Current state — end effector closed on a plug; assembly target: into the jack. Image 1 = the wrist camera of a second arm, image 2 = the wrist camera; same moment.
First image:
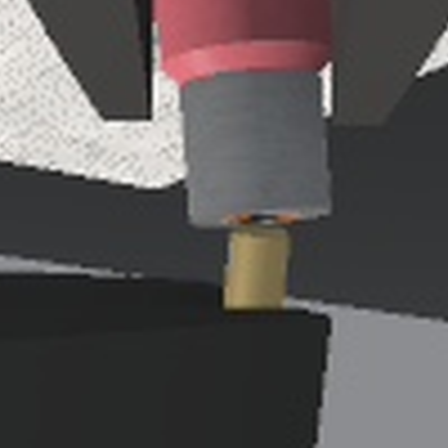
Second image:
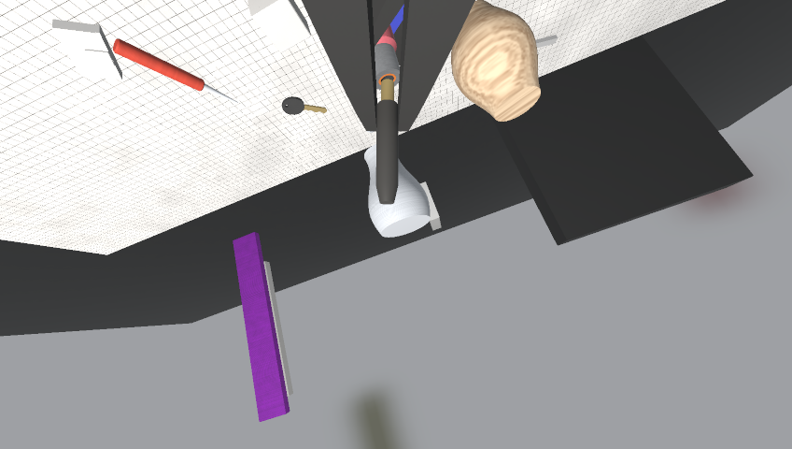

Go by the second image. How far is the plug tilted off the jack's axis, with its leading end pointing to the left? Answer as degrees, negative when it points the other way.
-15

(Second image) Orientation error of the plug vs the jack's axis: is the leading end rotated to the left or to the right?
Right

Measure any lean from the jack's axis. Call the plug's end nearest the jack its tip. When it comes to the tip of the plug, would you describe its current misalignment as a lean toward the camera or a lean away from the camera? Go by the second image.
Away

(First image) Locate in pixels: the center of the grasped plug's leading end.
(261, 225)

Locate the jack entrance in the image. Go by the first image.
(260, 217)

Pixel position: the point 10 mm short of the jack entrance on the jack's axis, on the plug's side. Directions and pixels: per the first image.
(269, 327)

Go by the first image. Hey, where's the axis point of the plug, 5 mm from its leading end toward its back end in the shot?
(255, 279)

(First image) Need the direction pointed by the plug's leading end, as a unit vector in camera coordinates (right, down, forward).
[0.11, -0.94, -0.33]

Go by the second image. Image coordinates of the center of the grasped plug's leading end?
(387, 81)

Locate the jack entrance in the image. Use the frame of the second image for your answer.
(387, 79)

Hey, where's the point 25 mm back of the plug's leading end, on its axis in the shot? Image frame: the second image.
(387, 137)

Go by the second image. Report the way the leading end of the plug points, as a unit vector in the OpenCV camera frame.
[0.00, -0.99, 0.15]

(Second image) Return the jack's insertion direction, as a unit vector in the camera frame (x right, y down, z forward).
[-0.27, -0.95, 0.14]

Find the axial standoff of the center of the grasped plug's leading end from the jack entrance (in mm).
0.7

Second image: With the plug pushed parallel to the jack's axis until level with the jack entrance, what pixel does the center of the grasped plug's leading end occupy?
(387, 80)

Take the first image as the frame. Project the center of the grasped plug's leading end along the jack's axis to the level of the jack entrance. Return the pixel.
(260, 217)
